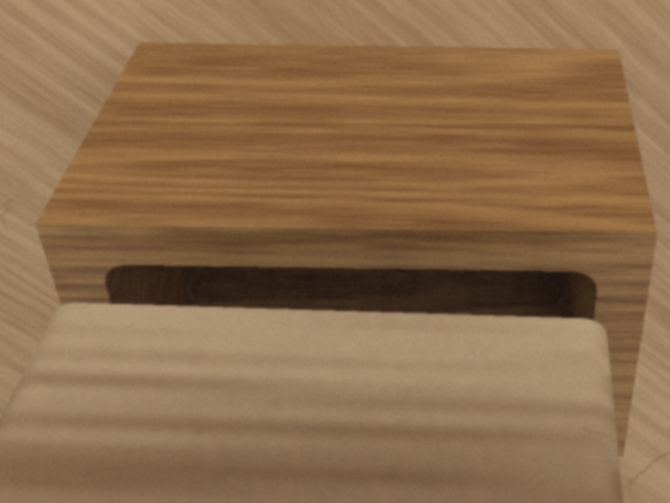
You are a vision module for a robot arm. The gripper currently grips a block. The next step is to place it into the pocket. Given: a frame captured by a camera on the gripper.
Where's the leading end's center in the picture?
(337, 398)
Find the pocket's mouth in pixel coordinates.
(356, 351)
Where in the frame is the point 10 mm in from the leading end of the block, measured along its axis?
(322, 476)
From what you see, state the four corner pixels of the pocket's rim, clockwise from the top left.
(99, 264), (599, 271), (581, 427), (143, 421)
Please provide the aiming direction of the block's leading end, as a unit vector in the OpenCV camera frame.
[0.03, -0.56, 0.83]
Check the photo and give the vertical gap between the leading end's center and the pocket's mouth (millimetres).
13.2 mm
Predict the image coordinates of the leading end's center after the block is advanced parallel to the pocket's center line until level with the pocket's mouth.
(350, 311)
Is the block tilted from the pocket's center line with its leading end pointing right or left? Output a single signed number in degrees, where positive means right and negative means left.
1
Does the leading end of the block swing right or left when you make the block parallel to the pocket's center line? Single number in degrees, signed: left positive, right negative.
1
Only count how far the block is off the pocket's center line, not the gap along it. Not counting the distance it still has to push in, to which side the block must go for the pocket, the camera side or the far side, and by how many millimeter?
To the far side, 7.2 mm.
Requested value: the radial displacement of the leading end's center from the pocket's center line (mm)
7.4 mm
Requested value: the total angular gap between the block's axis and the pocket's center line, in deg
1°
